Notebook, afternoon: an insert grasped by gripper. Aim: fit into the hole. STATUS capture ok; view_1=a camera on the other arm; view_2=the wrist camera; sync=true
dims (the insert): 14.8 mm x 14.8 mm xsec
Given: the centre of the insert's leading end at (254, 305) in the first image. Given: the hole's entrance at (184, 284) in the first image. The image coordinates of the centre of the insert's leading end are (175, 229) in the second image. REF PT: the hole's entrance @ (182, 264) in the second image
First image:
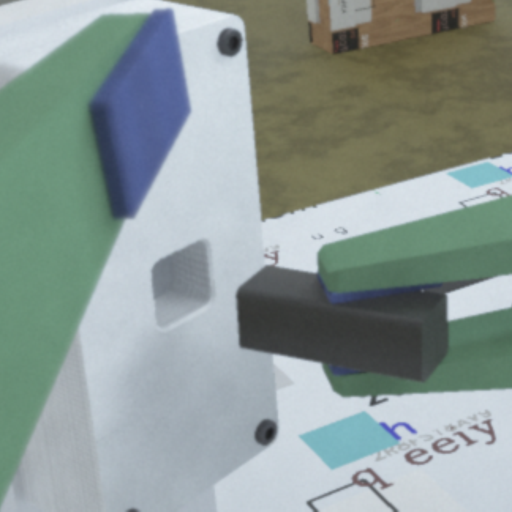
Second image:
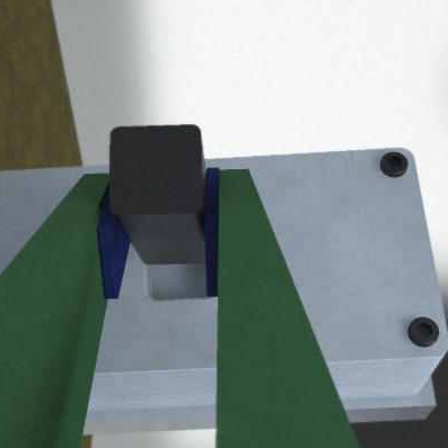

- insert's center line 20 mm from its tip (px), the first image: (336, 320)
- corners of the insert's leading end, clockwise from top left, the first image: (235, 289), (269, 262), (272, 321), (239, 350)
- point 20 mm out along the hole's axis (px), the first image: (247, 307)
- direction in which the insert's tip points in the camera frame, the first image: [-0.94, -0.12, 0.31]
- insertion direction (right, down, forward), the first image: [-0.82, -0.19, 0.53]
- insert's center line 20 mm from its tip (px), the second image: (167, 206)
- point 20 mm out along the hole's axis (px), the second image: (176, 224)
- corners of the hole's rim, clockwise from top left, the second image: (146, 235), (216, 231), (219, 295), (147, 299)
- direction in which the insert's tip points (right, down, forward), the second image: [0.06, 0.20, 0.98]
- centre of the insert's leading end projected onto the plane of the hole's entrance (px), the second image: (182, 270)
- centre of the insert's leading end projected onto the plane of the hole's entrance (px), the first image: (189, 282)

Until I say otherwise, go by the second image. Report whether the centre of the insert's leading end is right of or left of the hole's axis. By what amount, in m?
0.0003 m left

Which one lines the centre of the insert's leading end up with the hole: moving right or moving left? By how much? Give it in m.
0.0003 m right

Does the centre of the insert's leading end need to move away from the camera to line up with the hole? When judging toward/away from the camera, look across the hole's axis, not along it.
yes

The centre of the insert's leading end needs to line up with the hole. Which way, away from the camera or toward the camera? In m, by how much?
0.0016 m away

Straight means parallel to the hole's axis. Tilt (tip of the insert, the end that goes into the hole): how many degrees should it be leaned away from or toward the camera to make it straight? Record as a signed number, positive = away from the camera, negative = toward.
-15°

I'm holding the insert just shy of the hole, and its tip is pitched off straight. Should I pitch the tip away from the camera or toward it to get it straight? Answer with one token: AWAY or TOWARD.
TOWARD

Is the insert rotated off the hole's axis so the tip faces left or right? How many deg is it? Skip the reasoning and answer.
2 degrees right

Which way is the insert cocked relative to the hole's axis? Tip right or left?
right
